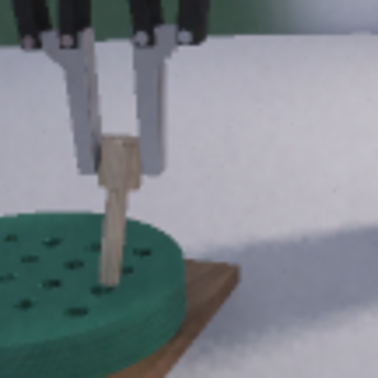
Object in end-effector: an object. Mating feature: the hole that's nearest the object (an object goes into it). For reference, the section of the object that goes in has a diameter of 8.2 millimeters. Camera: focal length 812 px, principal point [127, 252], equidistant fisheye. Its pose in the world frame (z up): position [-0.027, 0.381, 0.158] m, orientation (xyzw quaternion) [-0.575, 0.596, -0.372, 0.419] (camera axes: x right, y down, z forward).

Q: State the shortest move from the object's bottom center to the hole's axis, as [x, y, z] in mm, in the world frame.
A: [-1.1, 3.1, 0.0]
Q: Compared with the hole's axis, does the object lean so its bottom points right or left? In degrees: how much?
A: 10 degrees left
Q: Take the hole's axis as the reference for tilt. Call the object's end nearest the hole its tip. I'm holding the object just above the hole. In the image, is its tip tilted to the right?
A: No
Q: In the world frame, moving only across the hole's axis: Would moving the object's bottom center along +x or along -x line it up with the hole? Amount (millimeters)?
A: Can't tell exactly from this view: probably between 6.0 mm -x and 7.0 mm +x. A closer look or another angle would help.
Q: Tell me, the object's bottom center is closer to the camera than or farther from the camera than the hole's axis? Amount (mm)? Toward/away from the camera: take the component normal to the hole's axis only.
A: Hard to tell from this view: probably between 11.0 mm closer and 3.0 mm farther. I'd look again from closer, or from another side.
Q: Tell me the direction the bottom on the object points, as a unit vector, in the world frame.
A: [-0.05, 0.17, -0.98]
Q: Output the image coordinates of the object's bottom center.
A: [108, 283]
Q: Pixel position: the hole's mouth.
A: [100, 289]
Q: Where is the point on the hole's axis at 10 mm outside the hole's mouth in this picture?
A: [98, 265]
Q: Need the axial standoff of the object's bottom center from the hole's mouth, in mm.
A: 2.0
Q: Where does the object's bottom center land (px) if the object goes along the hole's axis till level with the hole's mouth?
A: [109, 287]
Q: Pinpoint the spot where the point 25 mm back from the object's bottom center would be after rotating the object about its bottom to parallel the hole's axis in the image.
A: [103, 222]
